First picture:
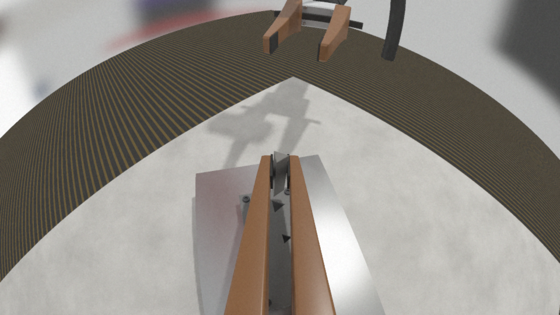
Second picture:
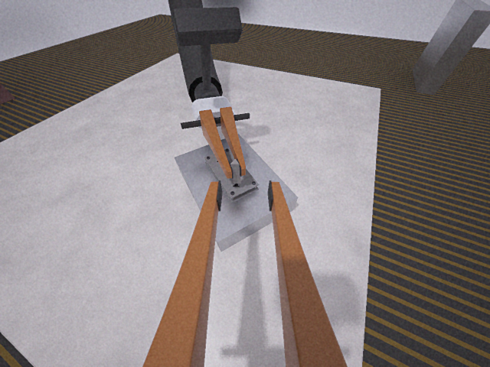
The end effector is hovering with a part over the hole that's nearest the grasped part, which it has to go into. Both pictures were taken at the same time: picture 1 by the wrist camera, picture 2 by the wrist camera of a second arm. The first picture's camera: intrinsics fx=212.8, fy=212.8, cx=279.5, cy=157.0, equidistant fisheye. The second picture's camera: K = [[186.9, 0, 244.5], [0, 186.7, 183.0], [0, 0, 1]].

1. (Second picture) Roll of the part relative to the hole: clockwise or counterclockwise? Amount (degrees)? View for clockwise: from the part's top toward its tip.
Clockwise, 4°
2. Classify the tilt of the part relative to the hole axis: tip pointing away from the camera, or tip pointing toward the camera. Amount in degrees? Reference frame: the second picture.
Away, 1°
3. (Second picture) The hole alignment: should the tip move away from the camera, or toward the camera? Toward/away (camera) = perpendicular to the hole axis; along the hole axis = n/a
Away
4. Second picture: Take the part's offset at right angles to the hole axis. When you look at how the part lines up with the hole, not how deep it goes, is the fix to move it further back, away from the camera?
Yes
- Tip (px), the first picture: [276, 191]
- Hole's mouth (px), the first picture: [277, 205]
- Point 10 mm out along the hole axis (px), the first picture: [277, 199]
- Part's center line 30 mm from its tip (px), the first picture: [278, 165]
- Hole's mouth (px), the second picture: [236, 185]
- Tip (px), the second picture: [237, 181]
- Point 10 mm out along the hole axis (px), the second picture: [235, 180]
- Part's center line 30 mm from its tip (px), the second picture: [235, 167]
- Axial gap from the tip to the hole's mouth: 13.1 mm
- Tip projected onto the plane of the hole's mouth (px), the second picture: [237, 187]
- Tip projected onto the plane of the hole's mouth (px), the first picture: [276, 199]
